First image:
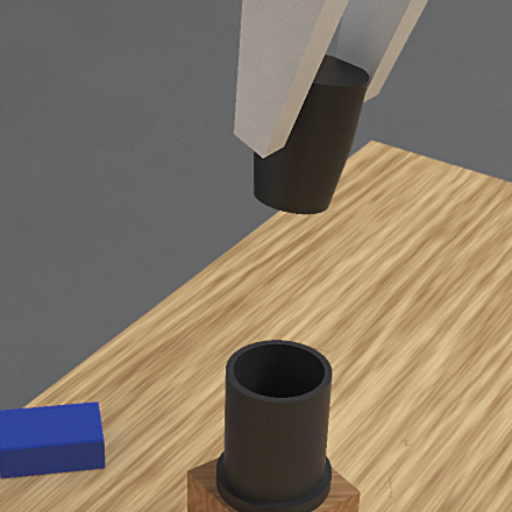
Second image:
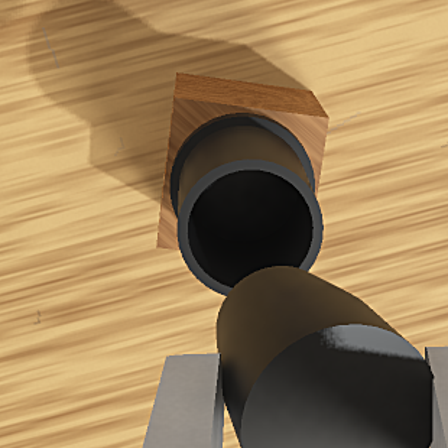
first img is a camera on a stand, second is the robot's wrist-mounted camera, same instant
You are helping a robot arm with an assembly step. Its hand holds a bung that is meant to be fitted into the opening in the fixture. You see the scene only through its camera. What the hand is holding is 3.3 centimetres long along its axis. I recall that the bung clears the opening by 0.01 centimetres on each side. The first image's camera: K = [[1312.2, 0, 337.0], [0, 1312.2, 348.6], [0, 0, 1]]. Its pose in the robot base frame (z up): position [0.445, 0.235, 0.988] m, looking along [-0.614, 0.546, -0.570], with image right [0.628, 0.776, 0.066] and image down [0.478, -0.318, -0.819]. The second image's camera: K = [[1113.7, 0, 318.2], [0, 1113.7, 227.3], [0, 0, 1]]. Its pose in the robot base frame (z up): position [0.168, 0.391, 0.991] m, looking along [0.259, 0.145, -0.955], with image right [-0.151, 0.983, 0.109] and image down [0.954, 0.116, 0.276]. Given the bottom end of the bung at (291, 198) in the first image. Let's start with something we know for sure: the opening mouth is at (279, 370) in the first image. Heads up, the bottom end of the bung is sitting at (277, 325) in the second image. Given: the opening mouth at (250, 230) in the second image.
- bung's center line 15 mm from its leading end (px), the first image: (302, 140)
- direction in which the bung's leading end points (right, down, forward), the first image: [-0.19, 0.87, 0.46]
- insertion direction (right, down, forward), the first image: [-0.07, 0.82, 0.57]
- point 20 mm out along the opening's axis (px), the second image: (256, 262)
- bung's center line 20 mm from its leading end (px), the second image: (313, 379)
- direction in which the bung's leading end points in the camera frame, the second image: [-0.28, -0.28, 0.92]
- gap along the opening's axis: 50.6 mm
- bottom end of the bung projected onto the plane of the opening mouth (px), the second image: (258, 230)
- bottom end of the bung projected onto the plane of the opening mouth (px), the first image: (282, 368)
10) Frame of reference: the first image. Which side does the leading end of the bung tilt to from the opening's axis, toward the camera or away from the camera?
toward
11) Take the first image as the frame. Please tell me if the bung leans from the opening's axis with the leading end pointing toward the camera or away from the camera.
toward
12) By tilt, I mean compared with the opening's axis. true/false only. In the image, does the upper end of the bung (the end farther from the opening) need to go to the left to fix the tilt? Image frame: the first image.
true
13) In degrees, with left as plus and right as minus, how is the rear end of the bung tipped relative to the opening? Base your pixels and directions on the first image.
-7.0°
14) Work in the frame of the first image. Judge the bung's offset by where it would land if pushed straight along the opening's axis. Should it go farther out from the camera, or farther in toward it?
Farther in toward the camera, 1.1 mm.
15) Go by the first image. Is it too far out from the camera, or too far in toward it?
Too far out from the camera, 1.1 mm.
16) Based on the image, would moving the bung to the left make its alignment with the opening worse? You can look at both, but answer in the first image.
No
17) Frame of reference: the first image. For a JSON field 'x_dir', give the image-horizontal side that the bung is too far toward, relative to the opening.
right
